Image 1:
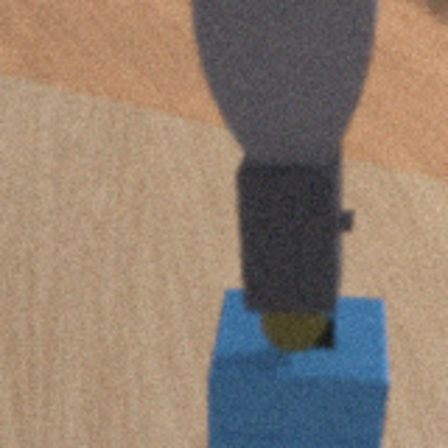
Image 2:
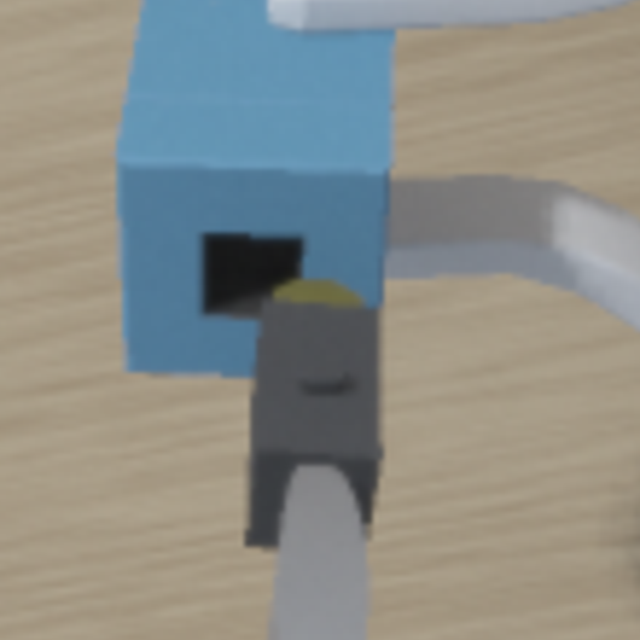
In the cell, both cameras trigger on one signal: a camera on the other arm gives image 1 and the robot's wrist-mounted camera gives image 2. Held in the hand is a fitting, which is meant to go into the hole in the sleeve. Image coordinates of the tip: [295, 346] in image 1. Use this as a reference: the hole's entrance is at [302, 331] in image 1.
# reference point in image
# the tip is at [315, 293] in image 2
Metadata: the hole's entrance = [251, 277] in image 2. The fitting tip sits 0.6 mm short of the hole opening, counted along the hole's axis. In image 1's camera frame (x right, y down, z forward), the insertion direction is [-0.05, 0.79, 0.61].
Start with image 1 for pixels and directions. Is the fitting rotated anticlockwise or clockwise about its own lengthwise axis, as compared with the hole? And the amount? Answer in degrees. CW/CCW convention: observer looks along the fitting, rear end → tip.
Clockwise, 4°
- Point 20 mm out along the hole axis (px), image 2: [232, 481]
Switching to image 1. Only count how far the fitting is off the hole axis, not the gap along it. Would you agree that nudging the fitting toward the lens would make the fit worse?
Yes
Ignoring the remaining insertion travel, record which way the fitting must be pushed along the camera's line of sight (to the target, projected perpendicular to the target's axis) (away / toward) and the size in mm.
Away, 4.2 mm
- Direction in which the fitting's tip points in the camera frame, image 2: [0.03, -0.79, 0.61]
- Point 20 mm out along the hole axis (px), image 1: [316, 134]
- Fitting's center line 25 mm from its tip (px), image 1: [288, 86]
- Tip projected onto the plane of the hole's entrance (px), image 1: [295, 352]
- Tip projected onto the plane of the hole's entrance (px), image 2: [315, 287]
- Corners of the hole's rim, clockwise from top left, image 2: [202, 234], [301, 238], [299, 319], [203, 315]
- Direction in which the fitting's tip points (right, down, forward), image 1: [0.03, 0.77, 0.63]
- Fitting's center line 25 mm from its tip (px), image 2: [311, 581]
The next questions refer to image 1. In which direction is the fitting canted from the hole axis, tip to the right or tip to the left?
Right
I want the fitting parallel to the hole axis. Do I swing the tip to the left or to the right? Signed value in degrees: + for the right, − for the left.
-5
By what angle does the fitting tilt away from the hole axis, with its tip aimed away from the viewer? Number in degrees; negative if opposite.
2
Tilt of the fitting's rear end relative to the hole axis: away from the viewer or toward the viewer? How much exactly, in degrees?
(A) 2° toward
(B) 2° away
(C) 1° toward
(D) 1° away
A
